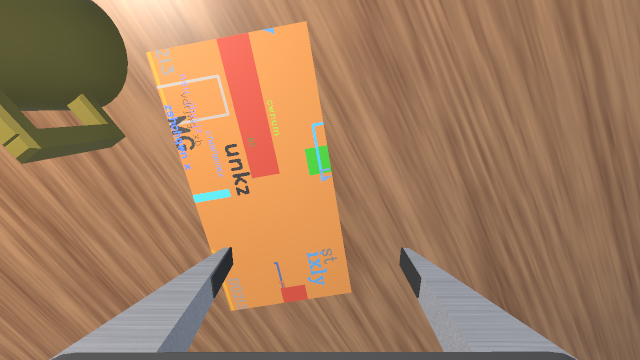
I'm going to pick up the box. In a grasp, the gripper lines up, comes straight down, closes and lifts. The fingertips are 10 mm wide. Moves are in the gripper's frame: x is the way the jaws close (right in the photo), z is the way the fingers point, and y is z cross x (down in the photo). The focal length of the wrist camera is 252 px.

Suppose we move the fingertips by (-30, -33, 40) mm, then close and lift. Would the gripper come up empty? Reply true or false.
false

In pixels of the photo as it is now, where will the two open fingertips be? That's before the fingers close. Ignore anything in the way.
(201, 176) and (339, 176)
